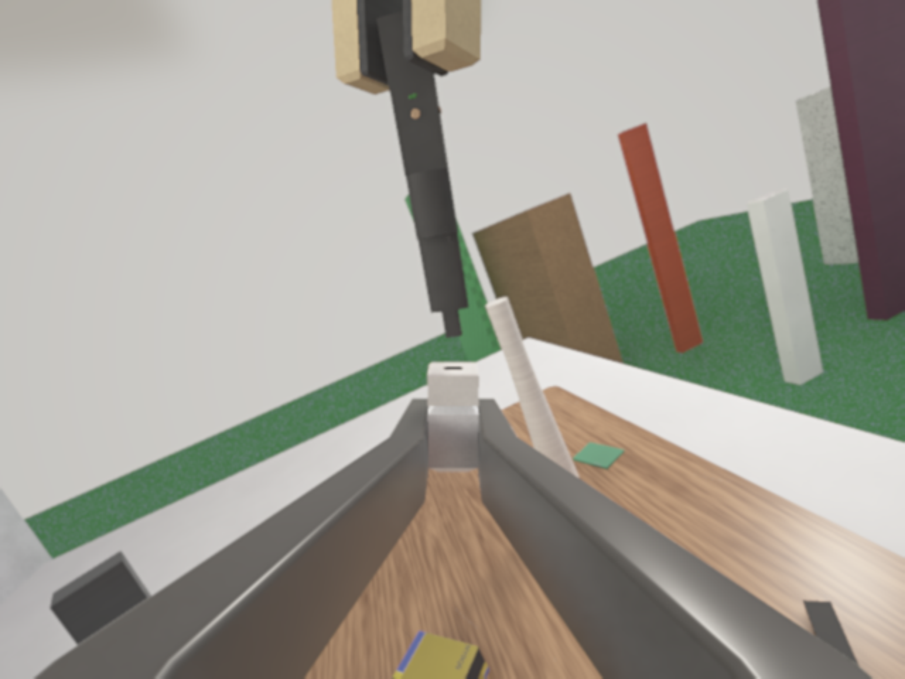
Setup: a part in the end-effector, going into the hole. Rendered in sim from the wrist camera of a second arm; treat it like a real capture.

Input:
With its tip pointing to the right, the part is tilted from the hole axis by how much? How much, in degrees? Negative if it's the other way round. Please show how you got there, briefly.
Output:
Tip at (454, 336)
50 mm back along its center line: (414, 98)
If it were straight, that would be at (454, 92)
The difference has a component of 39.7 px to the left
At about 4.96 px/mm, that's 39.7 / 4.96 = 8.0 mm
Its tail end leans asin(8.0 / 50) = 9° that way, so its tip points to the right
Final answer: 9
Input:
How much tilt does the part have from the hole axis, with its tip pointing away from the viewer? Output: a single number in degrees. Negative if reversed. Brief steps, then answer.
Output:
If it were straight, the part would be seen about 77° from end-on
It's seen about 78° from end-on
Its tail end leans 78 - 77 = 1° away from the viewer, so its tip points toward the viewer
Final answer: -1
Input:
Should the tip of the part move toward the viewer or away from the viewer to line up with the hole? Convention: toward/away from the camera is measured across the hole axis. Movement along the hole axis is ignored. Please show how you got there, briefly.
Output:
Tip at (454, 336), hole at (453, 368)
Gap along the axis ≈ 6.2 mm
Pushed straight in, it lands at (454, 362)
Its miss has a component of 5.9 px away from the viewer
Scale that way ≈ 1.29 px/mm
Offset = 5.9 / 1.29 = 4.6 mm
Final answer: toward
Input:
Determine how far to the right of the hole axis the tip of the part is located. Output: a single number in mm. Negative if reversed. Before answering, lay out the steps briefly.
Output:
Tip at (454, 336), hole at (453, 368)
Gap along the axis ≈ 6.2 mm
Pushed straight in, it lands at (454, 362)
Its miss has a component of 0.8 px to the right
Scale that way ≈ 4.41 px/mm
Offset = 0.8 / 4.41 = 0.2 mm
Final answer: 0.2
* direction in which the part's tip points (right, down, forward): [0.16, 0.96, 0.21]
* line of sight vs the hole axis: 73°
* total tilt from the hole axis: 9°
